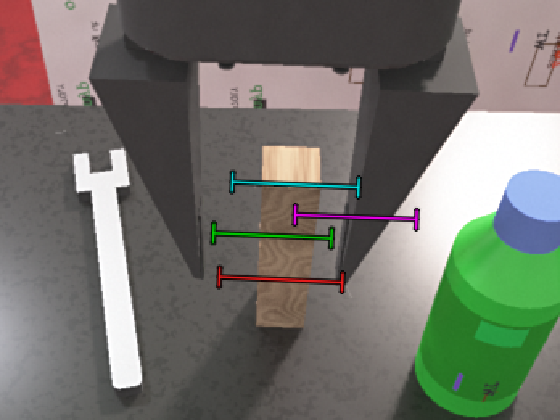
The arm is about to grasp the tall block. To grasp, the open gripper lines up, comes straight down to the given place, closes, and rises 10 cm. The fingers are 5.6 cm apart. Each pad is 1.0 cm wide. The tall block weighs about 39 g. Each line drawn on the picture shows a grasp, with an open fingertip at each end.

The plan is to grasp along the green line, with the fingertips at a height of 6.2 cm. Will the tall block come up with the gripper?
Yes.
